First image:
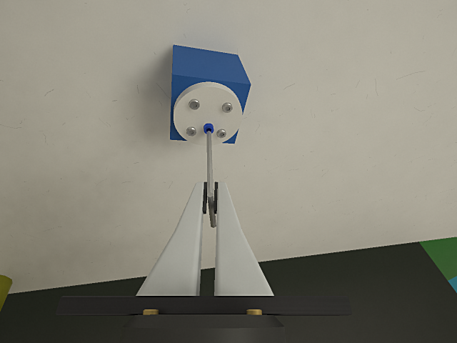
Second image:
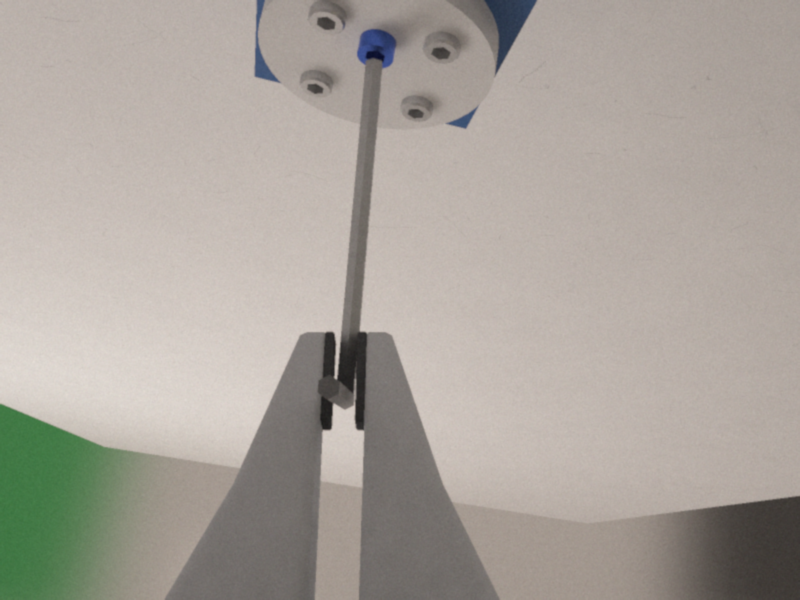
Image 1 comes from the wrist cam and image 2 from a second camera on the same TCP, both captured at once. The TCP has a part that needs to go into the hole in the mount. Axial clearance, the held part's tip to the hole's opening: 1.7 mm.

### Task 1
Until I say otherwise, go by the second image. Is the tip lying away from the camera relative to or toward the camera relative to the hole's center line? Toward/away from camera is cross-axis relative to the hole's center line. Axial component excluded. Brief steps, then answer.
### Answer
The second image: tip at [374, 62], hole at [375, 56]
The first image: tip at [209, 132], hole at [208, 130]
Let g be the gap along the axis, d the offset away from the second image's camera, and s the offset to the right in the second image
s ≈ 0.0 mm
In the second image it looks 0.9 mm out along the axis: 0.81 g + 0.59 d = 0.9
In the first image it looks 1.6 mm out along the axis: 0.6 g - 0.78 d - 0.17 s = 1.6
Solving: g = 1.7 mm, d = -0.8 mm
Answer: Toward

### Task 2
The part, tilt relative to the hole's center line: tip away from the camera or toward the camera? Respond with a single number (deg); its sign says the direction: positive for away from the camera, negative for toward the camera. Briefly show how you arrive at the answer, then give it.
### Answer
If it were straight, the part would be seen about 54° from end-on
It's seen about 61° from end-on
Its tail end leans 61 - 54 = 7° away from the camera, so its tip points toward the camera
Answer: -7

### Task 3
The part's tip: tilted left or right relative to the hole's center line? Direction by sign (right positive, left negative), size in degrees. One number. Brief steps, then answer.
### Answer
Tip at [374, 62]
50 mm back along its center line: [349, 345]
If it were straight, that would be at [322, 334]
The difference has a component of 29.5 px right
At about 6.4 px/mm, that's 29.5 / 6.4 = 4.6 mm
Its tail end leans asin(4.6 / 50) = 5° that way, so its tip points left
Answer: -5
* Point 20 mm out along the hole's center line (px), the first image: [212, 150]
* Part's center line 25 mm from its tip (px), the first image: [209, 155]
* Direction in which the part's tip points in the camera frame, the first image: [-0.07, -0.63, 0.77]
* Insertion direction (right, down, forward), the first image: [-0.15, -0.72, 0.68]
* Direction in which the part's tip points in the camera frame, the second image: [0.07, -0.98, 0.20]
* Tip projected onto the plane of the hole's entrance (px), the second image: [375, 54]
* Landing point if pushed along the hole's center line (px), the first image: [208, 131]
